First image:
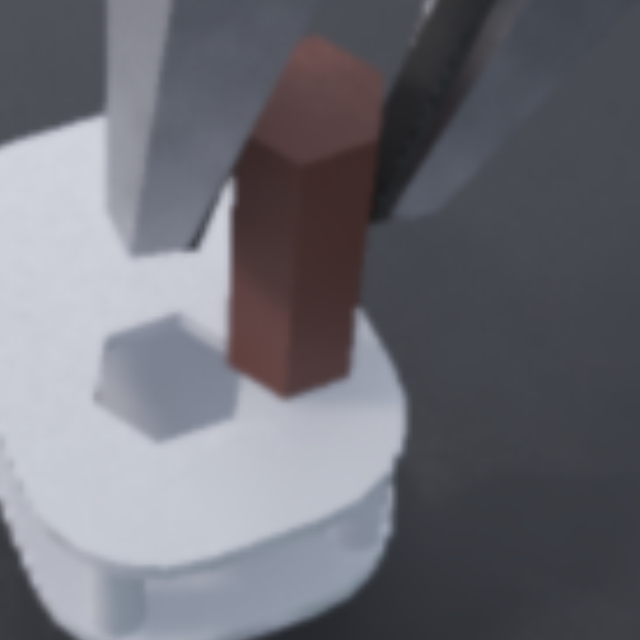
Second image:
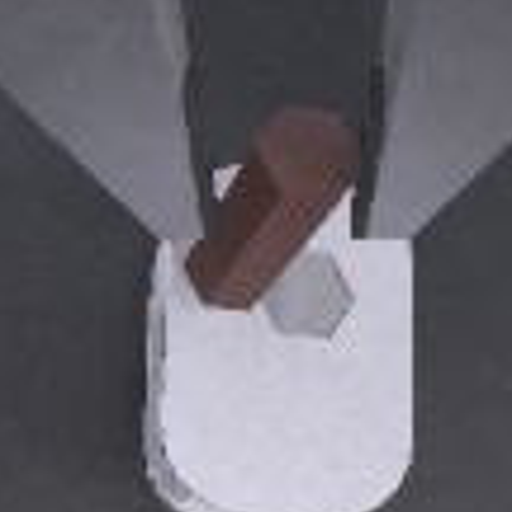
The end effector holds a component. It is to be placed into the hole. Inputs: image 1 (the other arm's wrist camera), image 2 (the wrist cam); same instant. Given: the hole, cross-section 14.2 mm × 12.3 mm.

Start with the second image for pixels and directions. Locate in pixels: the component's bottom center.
(227, 271)
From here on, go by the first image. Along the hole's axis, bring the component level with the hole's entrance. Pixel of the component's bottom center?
(290, 348)
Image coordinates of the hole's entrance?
(169, 376)
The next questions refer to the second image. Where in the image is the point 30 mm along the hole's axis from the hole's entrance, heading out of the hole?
(385, 211)
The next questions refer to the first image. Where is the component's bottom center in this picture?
(291, 340)
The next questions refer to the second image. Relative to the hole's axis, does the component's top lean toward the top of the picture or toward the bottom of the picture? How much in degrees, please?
up, 4°
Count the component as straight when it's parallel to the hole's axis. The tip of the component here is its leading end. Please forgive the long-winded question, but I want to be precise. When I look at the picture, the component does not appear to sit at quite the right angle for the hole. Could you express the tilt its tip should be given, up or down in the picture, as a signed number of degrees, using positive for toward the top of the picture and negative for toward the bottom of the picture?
+4°
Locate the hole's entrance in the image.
(304, 292)
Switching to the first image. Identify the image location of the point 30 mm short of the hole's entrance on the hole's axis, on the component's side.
(167, 146)
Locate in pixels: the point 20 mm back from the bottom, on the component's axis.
(301, 205)
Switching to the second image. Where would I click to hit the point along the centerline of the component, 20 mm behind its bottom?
(272, 207)
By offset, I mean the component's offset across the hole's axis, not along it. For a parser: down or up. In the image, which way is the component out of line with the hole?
up
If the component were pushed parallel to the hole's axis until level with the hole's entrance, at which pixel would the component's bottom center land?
(225, 274)
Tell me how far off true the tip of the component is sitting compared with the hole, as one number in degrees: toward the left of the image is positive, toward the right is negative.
2°
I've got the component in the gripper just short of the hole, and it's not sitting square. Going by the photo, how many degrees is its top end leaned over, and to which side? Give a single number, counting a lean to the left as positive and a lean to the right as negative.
-2°
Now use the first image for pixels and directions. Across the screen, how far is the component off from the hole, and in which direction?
10.4 mm to the right
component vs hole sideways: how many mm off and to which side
10.4 mm, right
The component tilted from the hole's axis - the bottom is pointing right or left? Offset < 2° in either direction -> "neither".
neither
